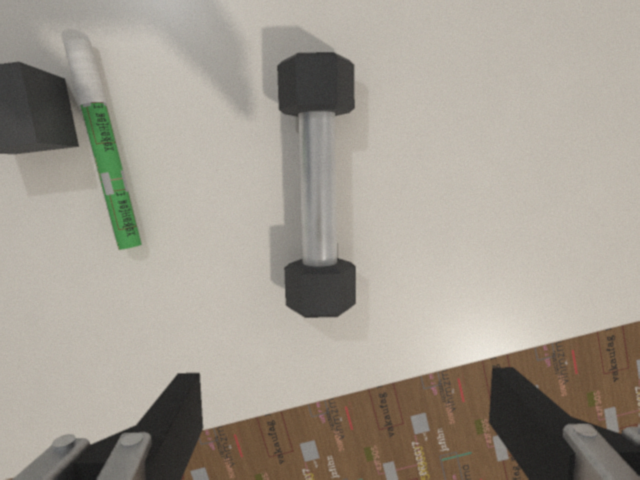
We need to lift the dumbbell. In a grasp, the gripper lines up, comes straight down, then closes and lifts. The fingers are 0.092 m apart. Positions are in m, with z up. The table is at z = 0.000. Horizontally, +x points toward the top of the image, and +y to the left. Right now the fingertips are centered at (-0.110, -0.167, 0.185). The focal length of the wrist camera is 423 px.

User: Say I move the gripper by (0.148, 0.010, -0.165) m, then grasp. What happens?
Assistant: It slips out as the fingers close.
